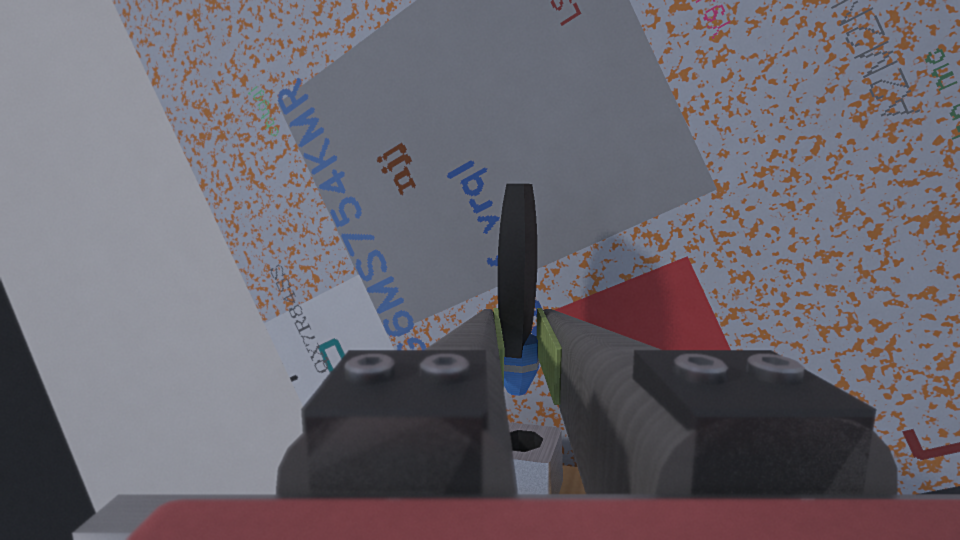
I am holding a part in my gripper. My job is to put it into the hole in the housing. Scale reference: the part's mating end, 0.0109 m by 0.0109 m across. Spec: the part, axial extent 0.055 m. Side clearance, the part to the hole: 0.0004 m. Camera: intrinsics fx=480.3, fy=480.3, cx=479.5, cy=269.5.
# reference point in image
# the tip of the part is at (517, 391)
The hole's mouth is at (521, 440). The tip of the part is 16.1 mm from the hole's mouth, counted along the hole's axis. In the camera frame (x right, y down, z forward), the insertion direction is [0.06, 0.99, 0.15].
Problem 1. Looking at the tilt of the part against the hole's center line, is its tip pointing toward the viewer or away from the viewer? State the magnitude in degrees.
Away, 1°
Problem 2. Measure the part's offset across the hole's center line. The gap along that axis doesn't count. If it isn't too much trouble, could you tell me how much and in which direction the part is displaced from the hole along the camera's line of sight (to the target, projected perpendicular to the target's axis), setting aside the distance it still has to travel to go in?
4.0 mm toward the camera
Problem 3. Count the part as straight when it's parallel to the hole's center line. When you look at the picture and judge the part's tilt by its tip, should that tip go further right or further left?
The tip should go further right.
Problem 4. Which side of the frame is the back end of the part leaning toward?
Right
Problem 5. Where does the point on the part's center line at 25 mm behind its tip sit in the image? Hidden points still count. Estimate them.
(518, 300)
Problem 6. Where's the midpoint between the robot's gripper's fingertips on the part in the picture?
(517, 330)
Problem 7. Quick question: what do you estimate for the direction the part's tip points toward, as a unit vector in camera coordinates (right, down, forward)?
[0.00, 0.99, 0.17]
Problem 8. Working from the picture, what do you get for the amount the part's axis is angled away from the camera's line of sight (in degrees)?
66°
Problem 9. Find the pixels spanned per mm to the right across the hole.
3.6
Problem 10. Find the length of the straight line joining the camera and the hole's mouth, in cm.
14.3 cm
